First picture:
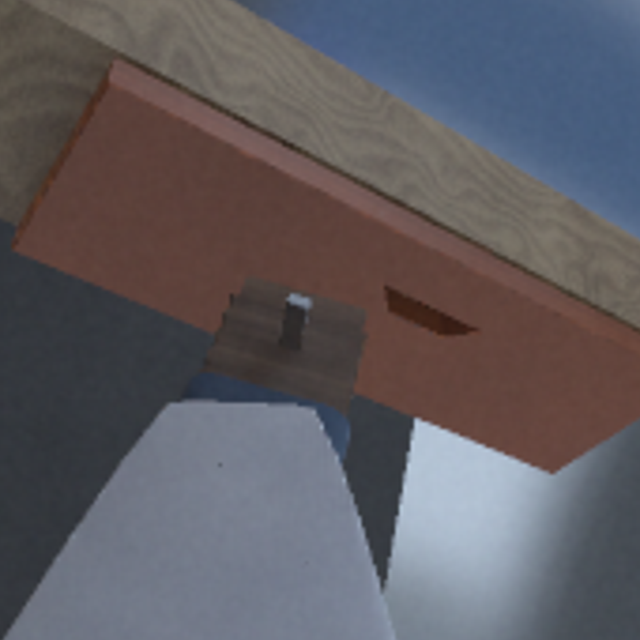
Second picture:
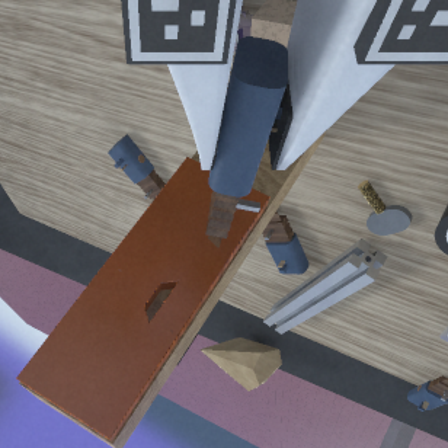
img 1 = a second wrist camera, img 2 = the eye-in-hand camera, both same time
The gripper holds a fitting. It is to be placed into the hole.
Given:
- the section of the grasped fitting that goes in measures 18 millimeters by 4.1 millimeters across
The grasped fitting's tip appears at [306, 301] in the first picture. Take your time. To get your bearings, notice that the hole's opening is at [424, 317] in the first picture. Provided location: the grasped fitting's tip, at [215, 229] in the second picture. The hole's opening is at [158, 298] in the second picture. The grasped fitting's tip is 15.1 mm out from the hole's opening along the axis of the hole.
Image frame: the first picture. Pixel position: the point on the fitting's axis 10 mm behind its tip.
[289, 349]
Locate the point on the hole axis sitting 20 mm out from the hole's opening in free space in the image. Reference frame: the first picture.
[425, 413]
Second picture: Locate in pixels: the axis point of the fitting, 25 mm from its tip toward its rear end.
[233, 164]
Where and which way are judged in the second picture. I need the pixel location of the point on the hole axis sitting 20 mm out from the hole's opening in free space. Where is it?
[157, 269]
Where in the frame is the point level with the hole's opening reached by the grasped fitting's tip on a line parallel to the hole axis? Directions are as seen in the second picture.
[210, 253]
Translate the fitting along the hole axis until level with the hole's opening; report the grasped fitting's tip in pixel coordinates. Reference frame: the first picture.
[311, 227]
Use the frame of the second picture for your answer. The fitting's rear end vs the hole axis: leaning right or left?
Right
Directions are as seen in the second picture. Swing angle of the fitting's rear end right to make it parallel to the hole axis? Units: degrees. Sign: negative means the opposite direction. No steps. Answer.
-5
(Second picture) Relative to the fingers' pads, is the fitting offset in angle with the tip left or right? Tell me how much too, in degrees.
6 degrees left
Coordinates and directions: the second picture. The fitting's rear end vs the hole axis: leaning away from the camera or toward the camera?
Away
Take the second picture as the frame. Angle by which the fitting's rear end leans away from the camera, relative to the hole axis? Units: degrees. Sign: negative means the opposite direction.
10
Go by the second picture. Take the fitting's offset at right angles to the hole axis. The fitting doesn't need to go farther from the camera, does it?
No, it doesn't.
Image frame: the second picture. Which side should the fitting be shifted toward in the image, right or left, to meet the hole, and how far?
Left, 17.8 mm
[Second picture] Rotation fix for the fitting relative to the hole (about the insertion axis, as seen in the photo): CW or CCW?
CW
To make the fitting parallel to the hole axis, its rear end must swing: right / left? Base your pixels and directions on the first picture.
Right
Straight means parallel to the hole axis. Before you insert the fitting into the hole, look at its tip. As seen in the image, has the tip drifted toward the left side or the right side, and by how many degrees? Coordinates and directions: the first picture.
The right side, 9 degrees
